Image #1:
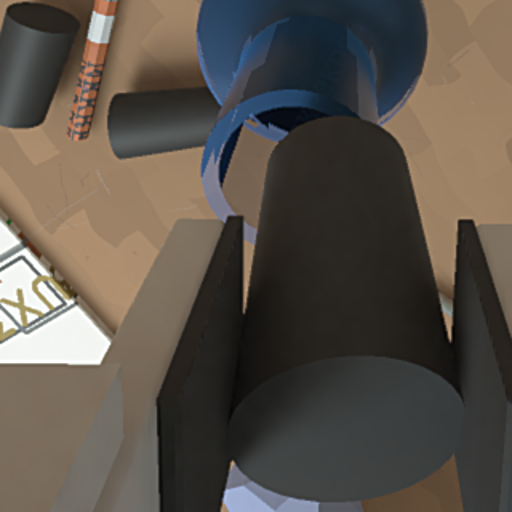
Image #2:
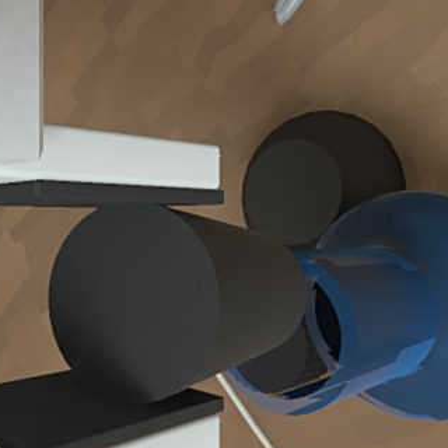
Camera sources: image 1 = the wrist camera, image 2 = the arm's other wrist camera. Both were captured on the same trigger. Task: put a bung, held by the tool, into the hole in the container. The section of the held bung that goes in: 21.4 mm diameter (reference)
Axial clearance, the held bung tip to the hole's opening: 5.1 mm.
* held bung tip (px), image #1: (337, 173)
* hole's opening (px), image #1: (292, 173)
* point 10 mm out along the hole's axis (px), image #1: (286, 211)
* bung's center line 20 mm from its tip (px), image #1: (342, 290)
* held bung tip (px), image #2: (245, 291)
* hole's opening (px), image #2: (277, 331)
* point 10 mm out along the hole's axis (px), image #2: (244, 339)
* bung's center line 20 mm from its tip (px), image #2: (191, 295)
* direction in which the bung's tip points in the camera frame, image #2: [0.53, 0.07, 0.84]
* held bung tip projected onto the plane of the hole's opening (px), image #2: (262, 289)
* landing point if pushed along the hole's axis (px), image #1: (338, 156)
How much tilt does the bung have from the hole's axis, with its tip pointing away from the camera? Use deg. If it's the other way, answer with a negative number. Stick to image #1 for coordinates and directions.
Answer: -11
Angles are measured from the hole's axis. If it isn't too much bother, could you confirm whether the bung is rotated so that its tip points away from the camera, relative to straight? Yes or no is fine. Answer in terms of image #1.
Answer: No
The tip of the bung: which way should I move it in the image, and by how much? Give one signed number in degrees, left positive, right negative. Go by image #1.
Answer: -4°
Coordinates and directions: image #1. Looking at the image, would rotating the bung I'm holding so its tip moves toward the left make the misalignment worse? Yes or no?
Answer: Yes
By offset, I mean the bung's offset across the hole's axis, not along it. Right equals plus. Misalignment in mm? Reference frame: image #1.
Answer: 6.5 mm
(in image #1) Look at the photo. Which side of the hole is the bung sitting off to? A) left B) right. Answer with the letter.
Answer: B
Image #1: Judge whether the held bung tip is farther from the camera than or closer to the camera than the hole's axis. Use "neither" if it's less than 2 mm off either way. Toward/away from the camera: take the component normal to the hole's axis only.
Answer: closer
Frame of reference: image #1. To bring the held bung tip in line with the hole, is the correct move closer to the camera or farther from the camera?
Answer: farther
